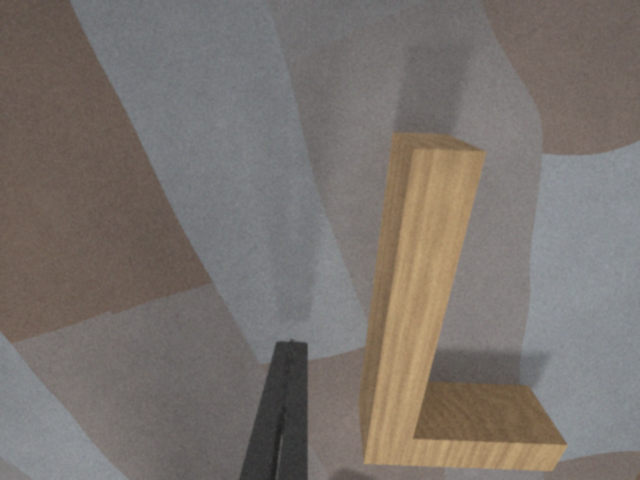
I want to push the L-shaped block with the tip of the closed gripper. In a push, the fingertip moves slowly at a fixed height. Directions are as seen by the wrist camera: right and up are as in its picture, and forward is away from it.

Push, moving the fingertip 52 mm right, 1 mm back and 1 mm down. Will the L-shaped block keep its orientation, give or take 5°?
Yes.

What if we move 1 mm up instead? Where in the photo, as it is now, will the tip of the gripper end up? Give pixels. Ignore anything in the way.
[292, 348]

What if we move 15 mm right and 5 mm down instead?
[331, 365]
